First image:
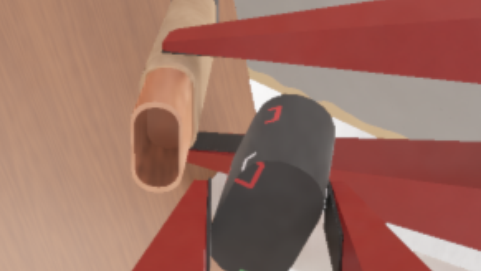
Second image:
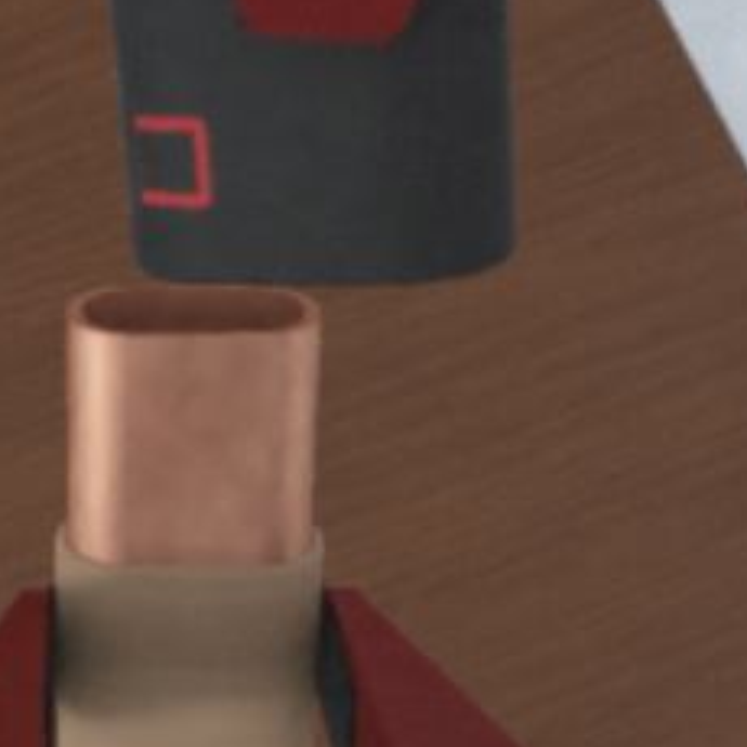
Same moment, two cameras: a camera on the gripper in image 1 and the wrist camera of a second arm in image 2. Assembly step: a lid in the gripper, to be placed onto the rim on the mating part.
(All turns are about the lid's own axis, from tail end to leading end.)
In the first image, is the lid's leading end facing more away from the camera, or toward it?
Away

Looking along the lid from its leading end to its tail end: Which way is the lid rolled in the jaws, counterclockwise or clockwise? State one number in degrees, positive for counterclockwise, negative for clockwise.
+22

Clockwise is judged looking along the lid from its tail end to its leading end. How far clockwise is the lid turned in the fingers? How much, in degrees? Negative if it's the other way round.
+22
